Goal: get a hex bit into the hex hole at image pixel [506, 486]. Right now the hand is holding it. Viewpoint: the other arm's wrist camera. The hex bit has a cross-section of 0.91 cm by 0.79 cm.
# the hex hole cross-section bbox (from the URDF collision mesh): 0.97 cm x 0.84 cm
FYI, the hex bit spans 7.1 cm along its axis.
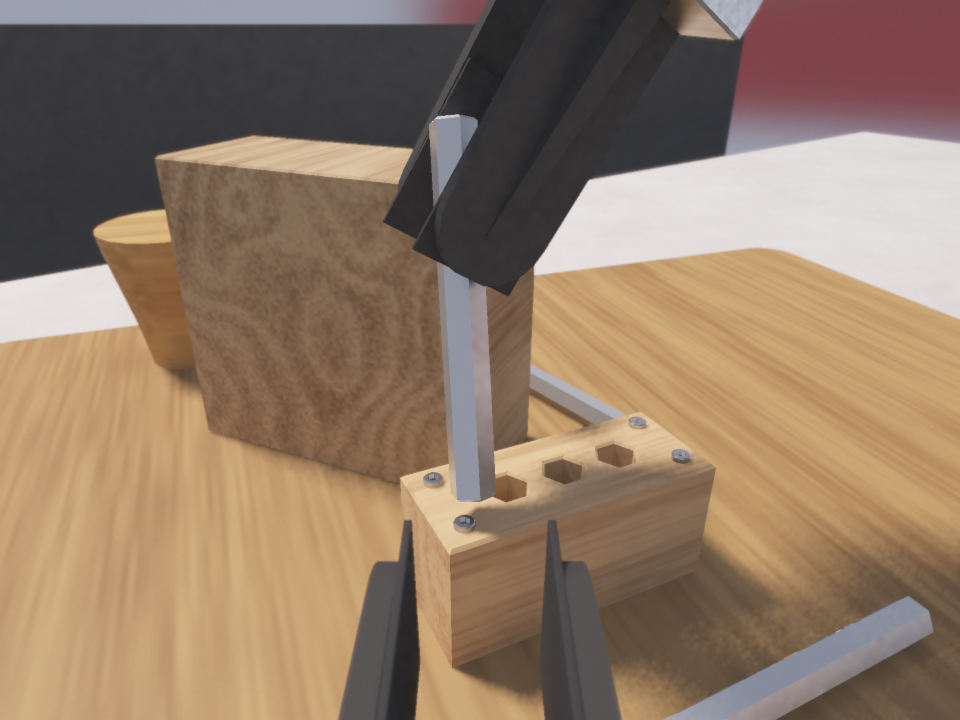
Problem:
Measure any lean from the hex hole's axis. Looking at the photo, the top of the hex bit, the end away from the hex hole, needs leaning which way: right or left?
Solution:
right

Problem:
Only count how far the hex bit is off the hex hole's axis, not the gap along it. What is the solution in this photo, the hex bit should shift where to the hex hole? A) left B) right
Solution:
B

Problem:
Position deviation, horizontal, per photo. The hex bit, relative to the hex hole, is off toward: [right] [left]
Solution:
Left

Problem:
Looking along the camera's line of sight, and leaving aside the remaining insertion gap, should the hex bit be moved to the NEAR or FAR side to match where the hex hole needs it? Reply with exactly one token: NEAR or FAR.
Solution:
FAR

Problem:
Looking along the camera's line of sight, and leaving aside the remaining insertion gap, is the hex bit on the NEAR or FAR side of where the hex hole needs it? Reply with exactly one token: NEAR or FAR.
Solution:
NEAR

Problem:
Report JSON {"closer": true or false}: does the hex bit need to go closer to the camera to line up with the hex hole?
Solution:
{"closer": false}

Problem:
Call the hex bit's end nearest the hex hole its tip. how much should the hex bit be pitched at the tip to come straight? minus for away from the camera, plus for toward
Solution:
-19.4°

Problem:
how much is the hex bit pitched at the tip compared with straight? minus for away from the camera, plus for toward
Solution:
+19.4°

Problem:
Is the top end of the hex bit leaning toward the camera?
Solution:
No
